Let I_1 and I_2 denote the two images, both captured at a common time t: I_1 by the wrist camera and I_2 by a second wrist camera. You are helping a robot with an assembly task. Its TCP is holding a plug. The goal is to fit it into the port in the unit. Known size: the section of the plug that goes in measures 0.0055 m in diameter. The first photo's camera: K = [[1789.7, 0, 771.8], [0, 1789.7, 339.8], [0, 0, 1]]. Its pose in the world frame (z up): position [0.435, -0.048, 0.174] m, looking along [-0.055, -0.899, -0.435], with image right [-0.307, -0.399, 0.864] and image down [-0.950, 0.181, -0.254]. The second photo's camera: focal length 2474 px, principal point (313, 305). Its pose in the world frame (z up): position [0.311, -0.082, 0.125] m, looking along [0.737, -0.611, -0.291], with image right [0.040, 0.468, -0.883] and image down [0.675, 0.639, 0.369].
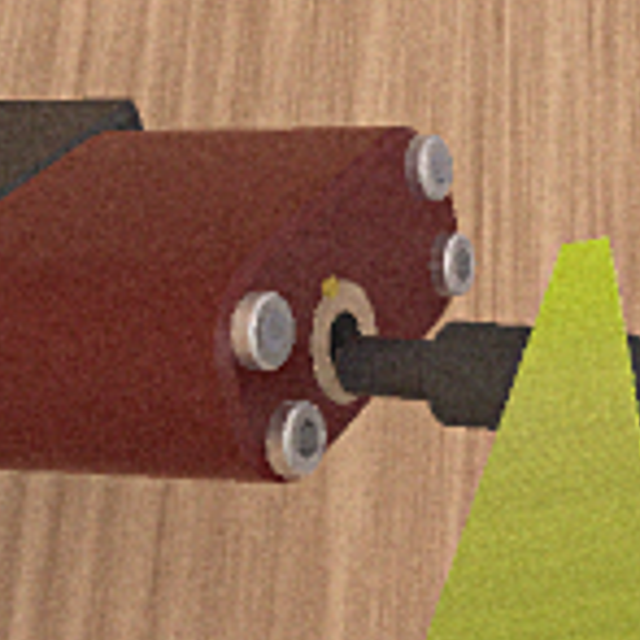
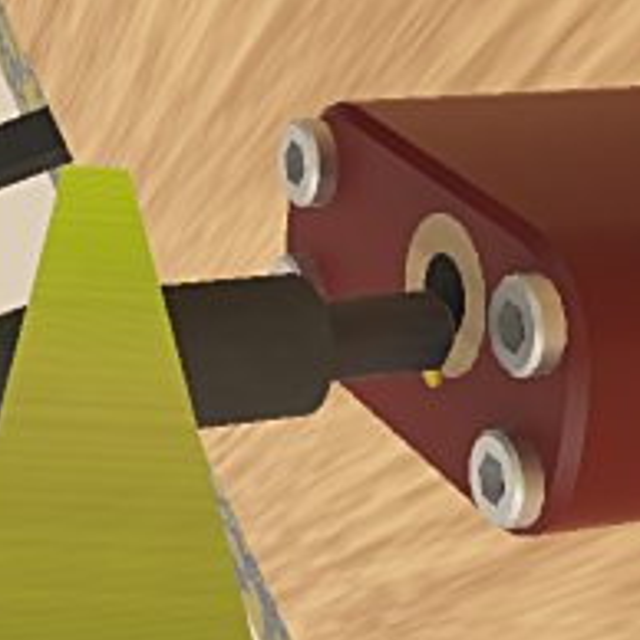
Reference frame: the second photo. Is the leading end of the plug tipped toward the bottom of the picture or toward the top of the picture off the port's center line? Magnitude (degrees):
1° up
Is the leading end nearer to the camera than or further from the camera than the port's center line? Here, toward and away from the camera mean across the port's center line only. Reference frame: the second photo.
Nearer
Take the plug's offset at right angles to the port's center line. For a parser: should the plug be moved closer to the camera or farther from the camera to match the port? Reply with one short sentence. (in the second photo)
It should be moved farther from the camera.
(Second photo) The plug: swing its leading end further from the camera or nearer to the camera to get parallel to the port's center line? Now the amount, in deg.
4° nearer
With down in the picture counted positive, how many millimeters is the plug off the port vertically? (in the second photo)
2 mm
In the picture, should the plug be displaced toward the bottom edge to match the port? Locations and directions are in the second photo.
No
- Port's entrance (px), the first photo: (344, 342)
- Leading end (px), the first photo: (346, 364)
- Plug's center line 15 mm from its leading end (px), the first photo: (492, 376)
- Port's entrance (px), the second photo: (444, 295)
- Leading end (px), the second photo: (440, 328)
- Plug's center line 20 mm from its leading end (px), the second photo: (173, 357)
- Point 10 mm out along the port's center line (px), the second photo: (314, 307)
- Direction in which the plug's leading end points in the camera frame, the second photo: [0.87, -0.09, 0.49]
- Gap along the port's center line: 3 mm
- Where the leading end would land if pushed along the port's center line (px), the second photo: (476, 325)
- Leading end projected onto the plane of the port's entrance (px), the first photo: (320, 363)
